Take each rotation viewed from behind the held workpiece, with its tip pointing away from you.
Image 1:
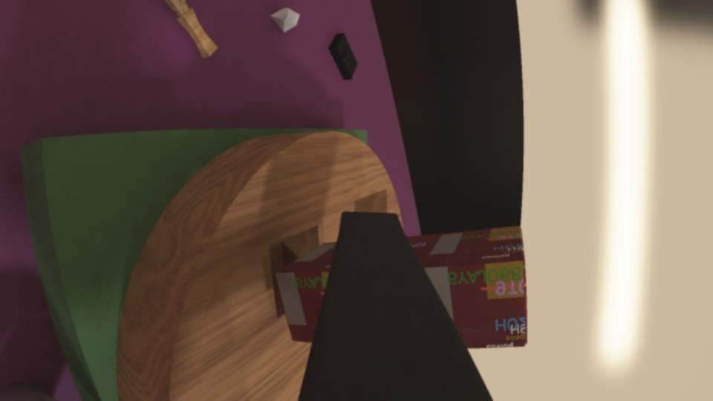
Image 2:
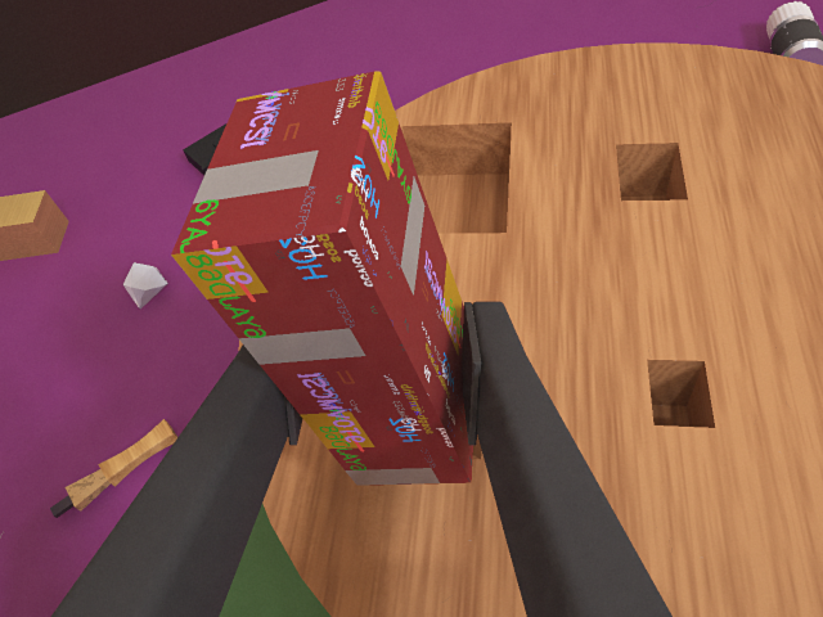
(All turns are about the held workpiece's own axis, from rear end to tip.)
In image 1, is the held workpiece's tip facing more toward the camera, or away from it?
away
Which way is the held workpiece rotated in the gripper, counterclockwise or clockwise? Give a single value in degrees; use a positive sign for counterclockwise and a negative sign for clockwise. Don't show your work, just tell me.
-6
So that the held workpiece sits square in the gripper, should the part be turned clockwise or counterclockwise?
counterclockwise
